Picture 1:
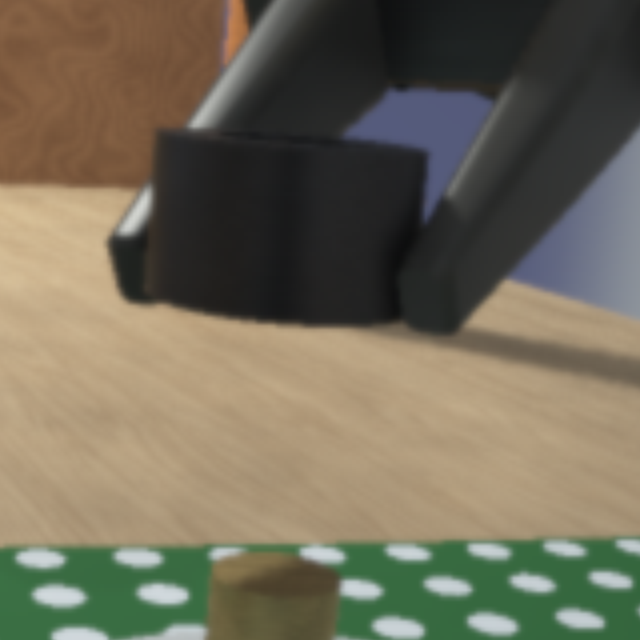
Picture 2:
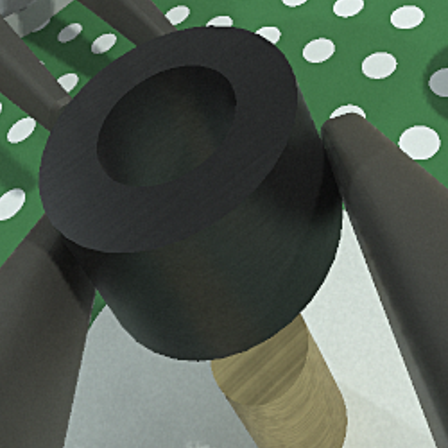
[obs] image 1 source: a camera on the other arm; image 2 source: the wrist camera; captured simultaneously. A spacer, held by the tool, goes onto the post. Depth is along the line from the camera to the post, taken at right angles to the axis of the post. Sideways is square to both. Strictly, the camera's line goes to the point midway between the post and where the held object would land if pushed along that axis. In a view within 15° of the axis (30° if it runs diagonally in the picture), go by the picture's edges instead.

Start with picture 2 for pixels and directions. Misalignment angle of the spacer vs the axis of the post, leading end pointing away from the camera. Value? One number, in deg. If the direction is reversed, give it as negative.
-1

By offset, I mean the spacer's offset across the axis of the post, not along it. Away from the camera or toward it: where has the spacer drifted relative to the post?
Toward it
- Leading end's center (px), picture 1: (279, 300)
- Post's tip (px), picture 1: (277, 573)
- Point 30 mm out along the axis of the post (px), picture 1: (300, 352)
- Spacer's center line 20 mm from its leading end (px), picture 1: (291, 147)
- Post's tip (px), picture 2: (258, 345)
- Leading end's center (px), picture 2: (220, 225)
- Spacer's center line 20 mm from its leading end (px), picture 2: (169, 127)
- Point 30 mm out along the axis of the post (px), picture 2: (196, 236)
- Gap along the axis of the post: 35 mm
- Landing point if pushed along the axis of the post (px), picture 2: (293, 359)
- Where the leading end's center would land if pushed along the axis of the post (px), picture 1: (254, 556)

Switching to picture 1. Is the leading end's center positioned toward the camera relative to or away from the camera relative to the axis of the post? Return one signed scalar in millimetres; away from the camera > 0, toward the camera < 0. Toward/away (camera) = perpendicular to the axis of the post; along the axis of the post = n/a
6

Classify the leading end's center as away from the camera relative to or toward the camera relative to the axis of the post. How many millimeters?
Away, 6 mm
